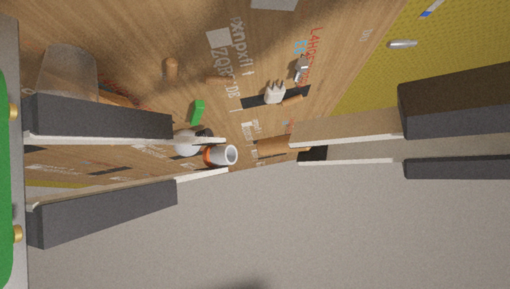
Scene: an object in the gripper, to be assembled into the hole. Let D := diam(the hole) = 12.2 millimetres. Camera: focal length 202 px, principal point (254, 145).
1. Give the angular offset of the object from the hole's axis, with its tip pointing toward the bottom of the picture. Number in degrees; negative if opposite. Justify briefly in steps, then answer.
Tip at (259, 147)
20 mm back along its center line: (284, 144)
If it were straight, that would be at (284, 144)
The difference has a component of 0.7 px toward the top of the picture
At about 1.47 px/mm, that's 0.7 / 1.47 = 0.5 mm
Its rear end leans asin(0.5 / 20) = 1° that way, so its tip points toward the bottom of the picture
Answer: 1

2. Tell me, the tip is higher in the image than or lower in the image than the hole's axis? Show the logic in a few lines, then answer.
Tip at (259, 147), hole at (231, 154)
Gap along the axis ≈ 23.2 mm
Pushed straight in, it lands at (234, 149)
Its miss has a component of 4.5 px toward the top of the picture
Scale that way ≈ 1.27 px/mm
Offset = 4.5 / 1.27 = 3.5 mm
Answer: Higher

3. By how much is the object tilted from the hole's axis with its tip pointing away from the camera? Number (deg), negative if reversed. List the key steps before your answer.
If it were straight, the object would be seen about 59° from end-on
It's seen about 60° from end-on
Its rear end leans 60 - 59 = 1° further from the camera, so its tip points nearer to the camera
Answer: -1

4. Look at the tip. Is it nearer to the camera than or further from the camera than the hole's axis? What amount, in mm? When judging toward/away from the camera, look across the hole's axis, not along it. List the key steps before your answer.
Tip at (259, 147), hole at (231, 154)
Gap along the axis ≈ 23.2 mm
Pushed straight in, it lands at (234, 149)
Its miss has a component of 2.6 px further from the camera
Scale that way ≈ 0.79 px/mm
Offset = 2.6 / 0.79 = 3.3 mm
Answer: 3.3 mm further

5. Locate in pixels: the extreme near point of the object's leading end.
(256, 147)

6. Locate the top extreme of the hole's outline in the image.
(231, 146)

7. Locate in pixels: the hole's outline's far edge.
(236, 154)

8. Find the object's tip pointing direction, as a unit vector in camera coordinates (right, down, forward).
[-0.85, 0.11, 0.52]

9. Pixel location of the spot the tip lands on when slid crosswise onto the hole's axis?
(257, 152)
